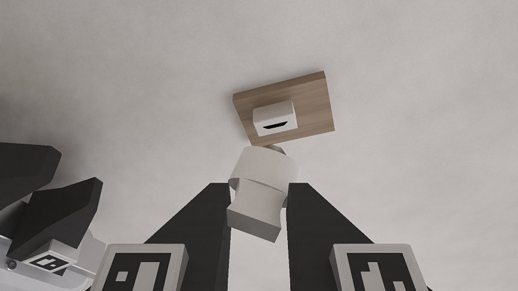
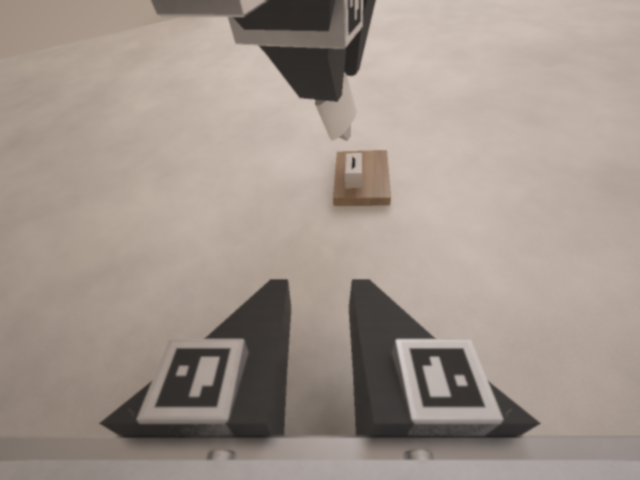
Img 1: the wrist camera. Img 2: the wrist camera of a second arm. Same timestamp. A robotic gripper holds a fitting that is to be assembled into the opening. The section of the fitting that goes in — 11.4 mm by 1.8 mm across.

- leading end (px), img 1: (275, 146)
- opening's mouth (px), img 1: (275, 125)
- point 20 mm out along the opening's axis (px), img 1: (277, 157)
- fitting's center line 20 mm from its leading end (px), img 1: (266, 175)
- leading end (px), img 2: (349, 138)
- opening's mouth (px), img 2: (353, 162)
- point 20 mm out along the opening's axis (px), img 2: (353, 130)
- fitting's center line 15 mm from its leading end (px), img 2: (340, 114)
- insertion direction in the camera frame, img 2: [0.10, 0.62, 0.78]
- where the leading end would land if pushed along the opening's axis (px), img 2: (349, 162)
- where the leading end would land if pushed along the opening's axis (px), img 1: (274, 122)
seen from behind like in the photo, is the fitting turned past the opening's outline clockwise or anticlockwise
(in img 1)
clockwise
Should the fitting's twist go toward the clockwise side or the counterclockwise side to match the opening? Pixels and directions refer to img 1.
counterclockwise
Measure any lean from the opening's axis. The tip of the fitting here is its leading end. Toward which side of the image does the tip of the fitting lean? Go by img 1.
Right
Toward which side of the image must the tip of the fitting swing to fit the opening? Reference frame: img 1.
Left
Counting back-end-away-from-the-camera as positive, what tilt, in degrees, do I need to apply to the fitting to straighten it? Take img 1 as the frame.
13 degrees
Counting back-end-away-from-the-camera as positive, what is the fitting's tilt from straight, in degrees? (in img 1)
-13 degrees
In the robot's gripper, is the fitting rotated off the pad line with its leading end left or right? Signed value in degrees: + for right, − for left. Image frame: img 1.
12
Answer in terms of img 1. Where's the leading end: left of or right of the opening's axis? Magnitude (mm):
0.4 mm left
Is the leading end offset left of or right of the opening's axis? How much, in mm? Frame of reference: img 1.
0.4 mm left
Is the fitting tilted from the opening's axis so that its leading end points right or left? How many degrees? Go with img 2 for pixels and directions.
15 degrees right
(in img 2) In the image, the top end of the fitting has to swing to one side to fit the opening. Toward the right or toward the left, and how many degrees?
Toward the right, 15°
